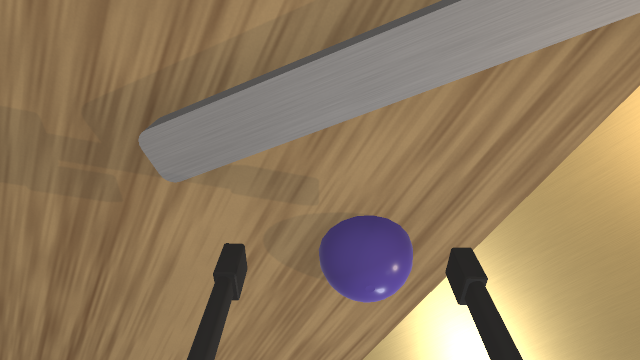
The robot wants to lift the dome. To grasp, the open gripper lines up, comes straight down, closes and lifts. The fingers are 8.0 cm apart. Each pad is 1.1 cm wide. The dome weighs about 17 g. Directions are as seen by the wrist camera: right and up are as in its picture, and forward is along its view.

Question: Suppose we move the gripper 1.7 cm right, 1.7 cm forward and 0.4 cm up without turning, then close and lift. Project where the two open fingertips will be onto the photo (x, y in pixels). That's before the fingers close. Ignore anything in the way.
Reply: (293, 238) and (472, 242)

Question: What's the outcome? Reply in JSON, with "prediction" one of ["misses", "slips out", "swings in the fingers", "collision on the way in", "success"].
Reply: {"prediction": "slips out"}

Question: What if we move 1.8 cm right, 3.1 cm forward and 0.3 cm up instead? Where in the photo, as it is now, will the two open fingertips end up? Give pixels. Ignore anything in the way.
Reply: (295, 235) and (460, 238)

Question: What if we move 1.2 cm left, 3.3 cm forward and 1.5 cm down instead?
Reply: (235, 273) and (398, 276)

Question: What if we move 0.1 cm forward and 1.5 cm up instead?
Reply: (247, 218) and (446, 222)

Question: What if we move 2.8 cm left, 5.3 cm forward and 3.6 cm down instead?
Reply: (216, 301) and (362, 304)

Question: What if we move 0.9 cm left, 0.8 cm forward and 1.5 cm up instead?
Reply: (228, 216) and (419, 219)

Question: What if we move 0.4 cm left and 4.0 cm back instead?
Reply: (204, 286) and (485, 292)
